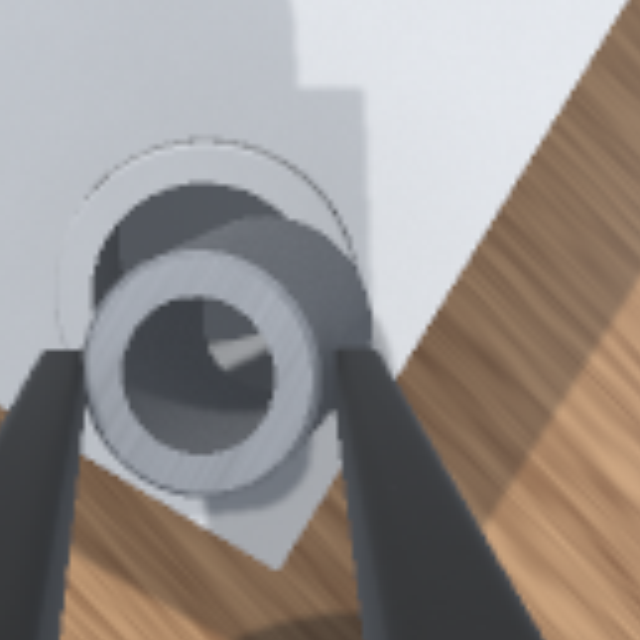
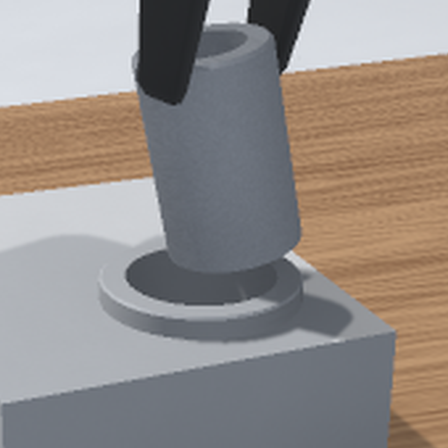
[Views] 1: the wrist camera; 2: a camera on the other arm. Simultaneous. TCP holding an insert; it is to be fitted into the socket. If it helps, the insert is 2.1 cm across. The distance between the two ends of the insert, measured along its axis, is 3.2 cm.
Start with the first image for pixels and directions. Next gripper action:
Swing the insert's back end 9° right and 6° down in the image, pivoting on its tip. Move the insert 6.5 mm left and 1.5 mm up in the image. Then push it straight in.
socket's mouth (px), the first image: [205, 296]
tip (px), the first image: [267, 321]
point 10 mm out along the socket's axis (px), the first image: [198, 321]
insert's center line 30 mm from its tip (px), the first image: [202, 372]
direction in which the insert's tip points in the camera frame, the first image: [0.23, 0.01, 0.97]
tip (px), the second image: [234, 240]
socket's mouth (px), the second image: [201, 274]
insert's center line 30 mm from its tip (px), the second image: [203, 56]
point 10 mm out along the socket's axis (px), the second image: [202, 213]
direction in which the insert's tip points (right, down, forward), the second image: [0.16, 0.89, 0.42]
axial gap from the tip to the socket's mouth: 3.9 mm
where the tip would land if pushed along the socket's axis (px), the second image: [233, 264]
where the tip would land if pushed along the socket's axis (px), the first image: [269, 312]
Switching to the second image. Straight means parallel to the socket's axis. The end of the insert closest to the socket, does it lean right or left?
It leans right.
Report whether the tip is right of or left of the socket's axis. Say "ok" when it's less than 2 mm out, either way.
right
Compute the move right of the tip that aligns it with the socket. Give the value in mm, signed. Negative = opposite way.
-5.0
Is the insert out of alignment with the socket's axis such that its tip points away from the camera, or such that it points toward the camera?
away
